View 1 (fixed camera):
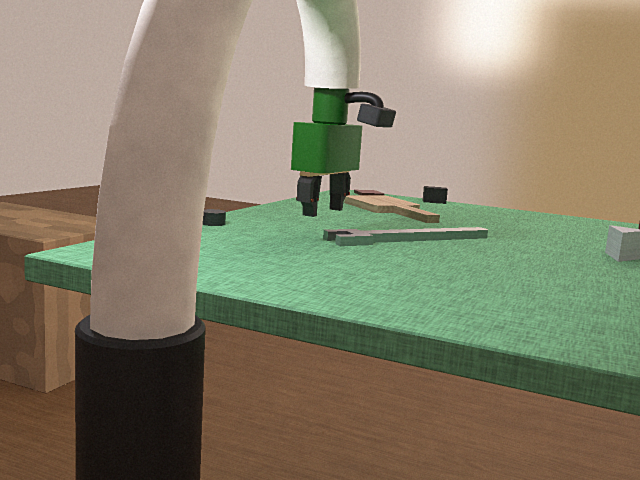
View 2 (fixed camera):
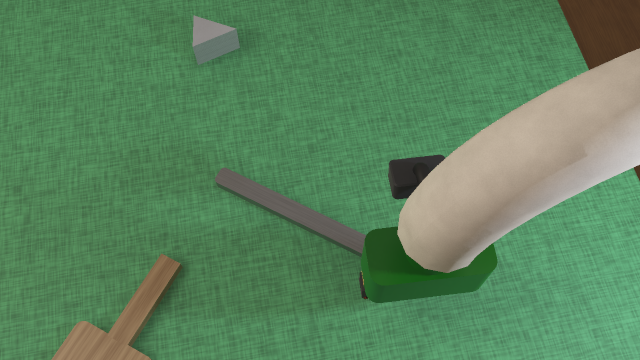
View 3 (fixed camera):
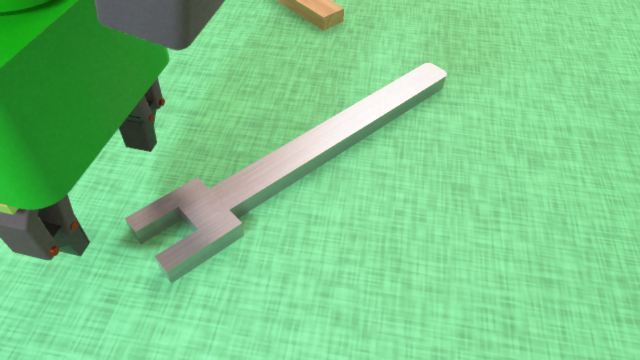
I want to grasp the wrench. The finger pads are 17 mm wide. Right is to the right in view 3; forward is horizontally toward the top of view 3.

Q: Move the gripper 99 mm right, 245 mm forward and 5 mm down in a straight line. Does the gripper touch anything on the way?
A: No
